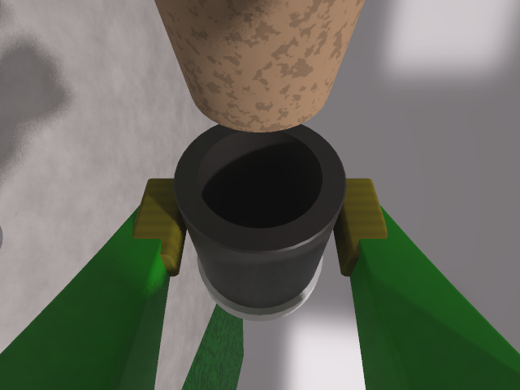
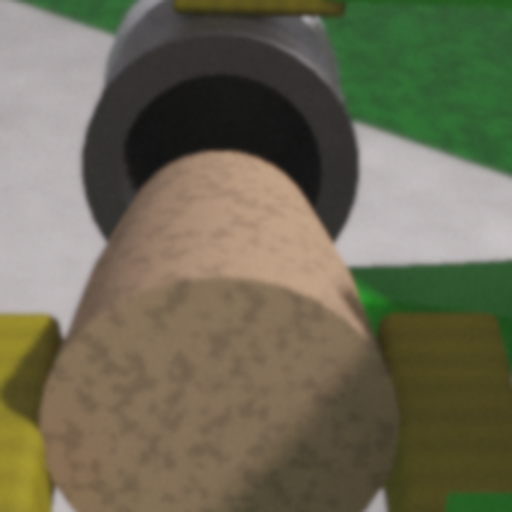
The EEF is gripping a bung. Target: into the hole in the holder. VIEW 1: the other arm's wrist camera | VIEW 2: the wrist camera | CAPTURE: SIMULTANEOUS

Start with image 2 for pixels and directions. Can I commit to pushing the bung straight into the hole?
Yes. It's lined up and straight, so push it straight in.
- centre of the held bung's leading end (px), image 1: (259, 82)
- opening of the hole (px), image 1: (260, 173)
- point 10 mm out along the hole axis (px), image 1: (260, 140)
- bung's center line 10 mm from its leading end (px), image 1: (259, 17)
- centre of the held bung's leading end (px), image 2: (219, 245)
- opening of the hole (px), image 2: (220, 176)
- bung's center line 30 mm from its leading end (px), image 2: (219, 387)
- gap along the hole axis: 23 mm
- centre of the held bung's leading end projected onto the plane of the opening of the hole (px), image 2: (220, 177)
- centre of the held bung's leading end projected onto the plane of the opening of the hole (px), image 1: (259, 173)
